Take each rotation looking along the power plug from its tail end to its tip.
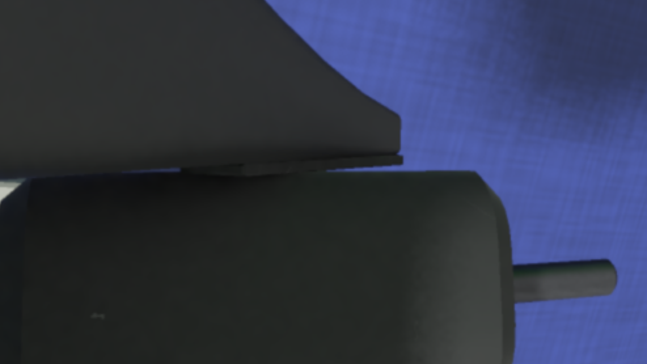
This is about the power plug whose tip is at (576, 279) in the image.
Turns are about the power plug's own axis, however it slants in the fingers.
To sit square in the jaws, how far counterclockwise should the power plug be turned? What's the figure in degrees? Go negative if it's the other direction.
-11
